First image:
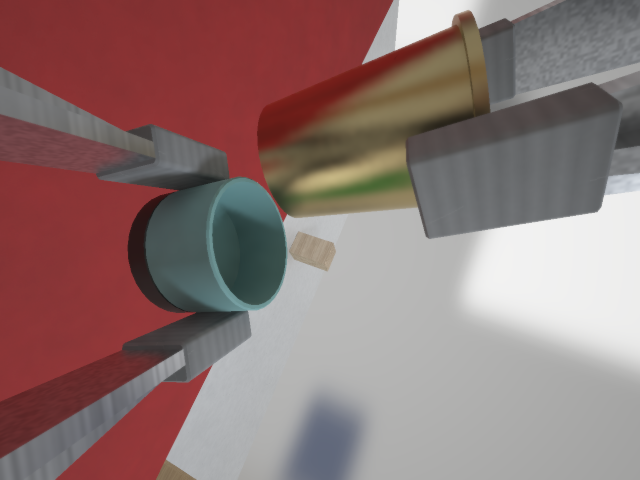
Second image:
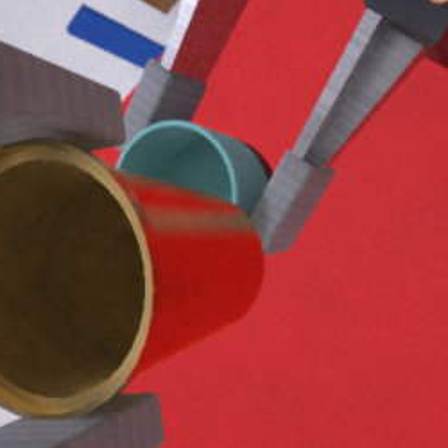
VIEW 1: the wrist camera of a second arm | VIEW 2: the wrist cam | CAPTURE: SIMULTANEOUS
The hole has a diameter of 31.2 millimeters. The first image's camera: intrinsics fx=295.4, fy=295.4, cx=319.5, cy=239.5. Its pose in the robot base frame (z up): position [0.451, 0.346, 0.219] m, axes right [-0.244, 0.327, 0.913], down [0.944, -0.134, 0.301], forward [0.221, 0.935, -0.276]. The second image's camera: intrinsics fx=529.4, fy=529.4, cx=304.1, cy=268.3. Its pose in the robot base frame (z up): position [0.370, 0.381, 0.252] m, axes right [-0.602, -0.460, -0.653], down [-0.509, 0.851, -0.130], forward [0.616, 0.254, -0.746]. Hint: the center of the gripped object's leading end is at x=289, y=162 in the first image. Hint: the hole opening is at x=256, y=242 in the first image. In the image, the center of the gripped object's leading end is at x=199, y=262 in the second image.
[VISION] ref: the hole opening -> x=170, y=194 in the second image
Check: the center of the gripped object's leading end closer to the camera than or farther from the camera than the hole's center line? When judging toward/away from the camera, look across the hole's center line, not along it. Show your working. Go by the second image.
The second image: leading end at x=199, y=262, hole at x=170, y=194
The first image: leading end at x=289, y=162, hole at x=256, y=242
Let g be the gap along the axis, d the offset away from the second image's camera, and s the offset downward in the second image
s ≈ 14.6 mm
In the second image it looks -6.8 mm out along the axis: 0.55 g + 0.83 d - 0.09 s = -6.8
In the first image it looks 11.1 mm out along the axis: 0.83 g + 0.31 d + 0.47 s = 11.1
Solving: g = 10.1 mm, d = -13.3 mm
Final answer: closer

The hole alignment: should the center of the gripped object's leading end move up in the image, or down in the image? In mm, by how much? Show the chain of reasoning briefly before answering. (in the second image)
Leading end at x=199, y=262, hole at x=170, y=194
Gap along the axis ≈ 10.1 mm
Pushed straight in, it lands at x=223, y=260
Its miss has a component of 64.9 px down in the image
Scale that way ≈ 4.44 px/mm
Offset = 64.9 / 4.44 = 14.6 mm
Final answer: up, 14.6 mm

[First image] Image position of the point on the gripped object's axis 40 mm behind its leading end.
x=460, y=121

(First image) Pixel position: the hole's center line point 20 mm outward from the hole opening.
x=329, y=232

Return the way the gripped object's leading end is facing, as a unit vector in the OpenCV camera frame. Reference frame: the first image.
[-0.92, 0.12, 0.37]

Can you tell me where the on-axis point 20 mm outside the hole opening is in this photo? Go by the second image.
x=112, y=188

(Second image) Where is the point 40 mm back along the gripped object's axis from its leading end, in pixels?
x=45, y=280

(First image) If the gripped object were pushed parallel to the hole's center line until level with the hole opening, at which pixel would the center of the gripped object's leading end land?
x=256, y=170

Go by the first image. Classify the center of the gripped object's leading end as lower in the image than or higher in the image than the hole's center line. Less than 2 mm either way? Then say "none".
higher

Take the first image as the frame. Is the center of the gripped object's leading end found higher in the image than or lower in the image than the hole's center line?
higher
